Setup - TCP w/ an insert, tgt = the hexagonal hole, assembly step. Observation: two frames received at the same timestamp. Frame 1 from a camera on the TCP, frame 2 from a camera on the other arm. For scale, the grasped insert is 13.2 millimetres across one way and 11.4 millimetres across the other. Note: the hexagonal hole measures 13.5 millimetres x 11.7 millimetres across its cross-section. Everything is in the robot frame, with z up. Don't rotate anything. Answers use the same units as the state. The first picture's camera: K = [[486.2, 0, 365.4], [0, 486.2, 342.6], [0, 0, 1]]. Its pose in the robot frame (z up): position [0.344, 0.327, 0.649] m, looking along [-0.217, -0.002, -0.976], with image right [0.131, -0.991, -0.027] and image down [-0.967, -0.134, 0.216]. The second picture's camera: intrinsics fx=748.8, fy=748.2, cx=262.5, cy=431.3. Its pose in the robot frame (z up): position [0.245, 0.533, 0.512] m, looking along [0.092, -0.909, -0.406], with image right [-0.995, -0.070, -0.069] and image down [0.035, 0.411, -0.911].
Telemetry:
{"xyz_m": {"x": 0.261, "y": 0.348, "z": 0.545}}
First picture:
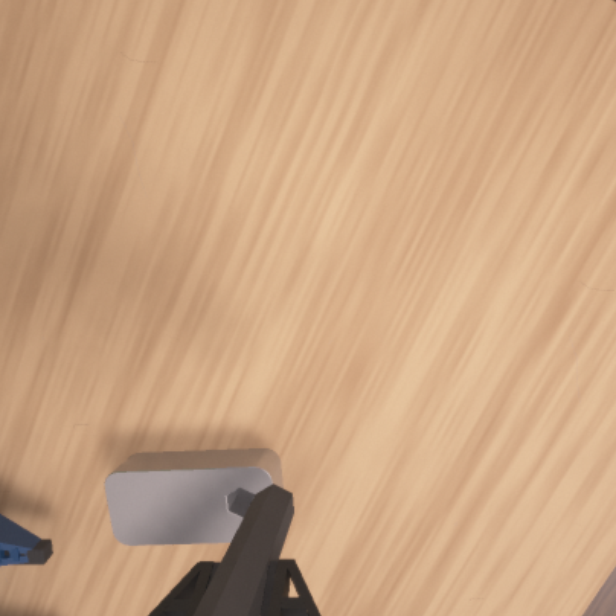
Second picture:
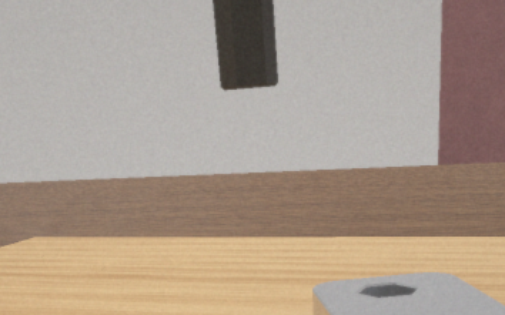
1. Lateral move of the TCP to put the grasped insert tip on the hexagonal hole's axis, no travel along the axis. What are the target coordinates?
{"x": 0.232, "y": 0.368, "z": 0.545}
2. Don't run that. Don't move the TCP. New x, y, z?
{"x": 0.261, "y": 0.348, "z": 0.545}
